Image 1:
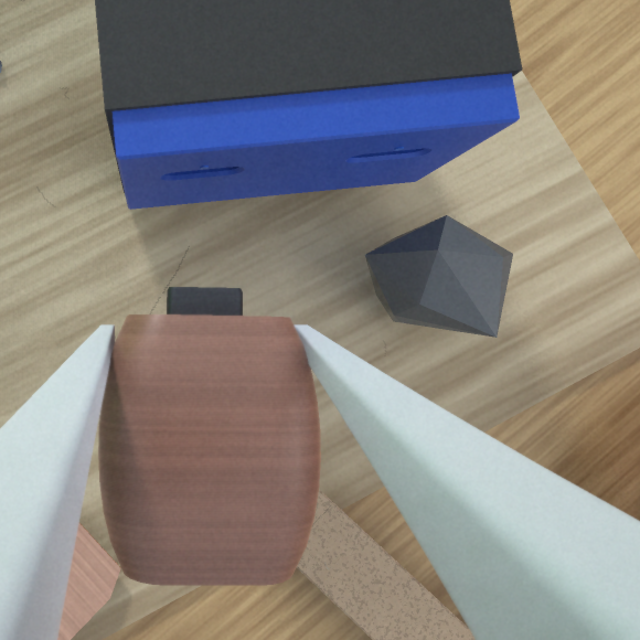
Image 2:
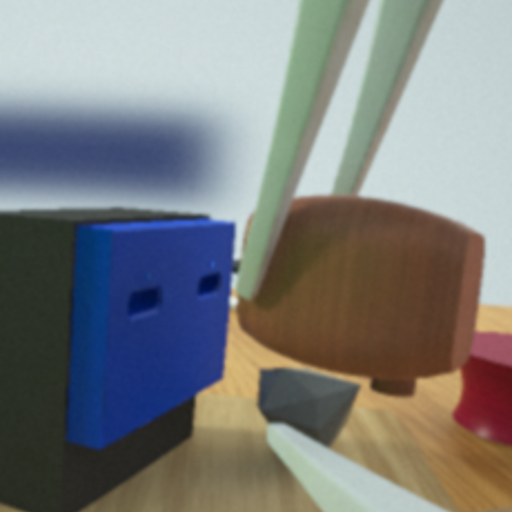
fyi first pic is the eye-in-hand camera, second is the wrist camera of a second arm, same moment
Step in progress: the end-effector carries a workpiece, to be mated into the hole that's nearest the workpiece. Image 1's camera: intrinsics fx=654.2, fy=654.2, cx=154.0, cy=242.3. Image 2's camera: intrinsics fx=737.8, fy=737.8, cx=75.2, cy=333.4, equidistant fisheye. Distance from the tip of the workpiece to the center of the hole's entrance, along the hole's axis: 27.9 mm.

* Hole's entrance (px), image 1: [202, 173]
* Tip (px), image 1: [204, 287]
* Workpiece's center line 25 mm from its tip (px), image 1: [204, 408]
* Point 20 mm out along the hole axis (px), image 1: [211, 256]
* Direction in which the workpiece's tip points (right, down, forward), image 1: [0.02, -0.99, 0.14]
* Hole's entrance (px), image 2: [146, 302]
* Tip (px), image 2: [246, 266]
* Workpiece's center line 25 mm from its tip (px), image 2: [344, 280]
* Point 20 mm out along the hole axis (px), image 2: [216, 312]
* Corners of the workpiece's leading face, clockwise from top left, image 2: [233, 259], [259, 258], [258, 272], [231, 274]
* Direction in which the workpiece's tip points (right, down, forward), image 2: [-0.78, -0.17, 0.61]
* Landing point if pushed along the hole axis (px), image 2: [143, 253]
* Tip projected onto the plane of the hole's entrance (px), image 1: [191, 160]
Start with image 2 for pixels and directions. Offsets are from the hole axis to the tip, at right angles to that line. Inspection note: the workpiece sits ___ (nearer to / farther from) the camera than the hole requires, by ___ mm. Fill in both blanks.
Nearer to, 5.2 mm
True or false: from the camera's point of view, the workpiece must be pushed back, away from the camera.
True
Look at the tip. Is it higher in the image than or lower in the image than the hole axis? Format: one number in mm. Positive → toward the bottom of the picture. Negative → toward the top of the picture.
-12.3
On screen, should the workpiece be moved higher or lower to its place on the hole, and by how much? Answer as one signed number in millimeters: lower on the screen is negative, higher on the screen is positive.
-12.3 mm
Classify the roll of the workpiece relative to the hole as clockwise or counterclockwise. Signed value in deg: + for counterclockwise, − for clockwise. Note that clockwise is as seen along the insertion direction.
-3
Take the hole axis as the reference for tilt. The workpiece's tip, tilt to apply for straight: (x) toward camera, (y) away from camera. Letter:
x
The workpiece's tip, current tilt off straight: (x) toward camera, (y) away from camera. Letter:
y
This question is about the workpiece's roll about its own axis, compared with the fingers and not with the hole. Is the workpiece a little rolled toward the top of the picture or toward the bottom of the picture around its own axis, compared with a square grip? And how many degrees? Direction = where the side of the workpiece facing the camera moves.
3° up
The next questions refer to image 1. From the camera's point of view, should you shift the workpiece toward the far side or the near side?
The far side
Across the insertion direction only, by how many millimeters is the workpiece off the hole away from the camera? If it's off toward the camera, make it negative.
-13.2 mm
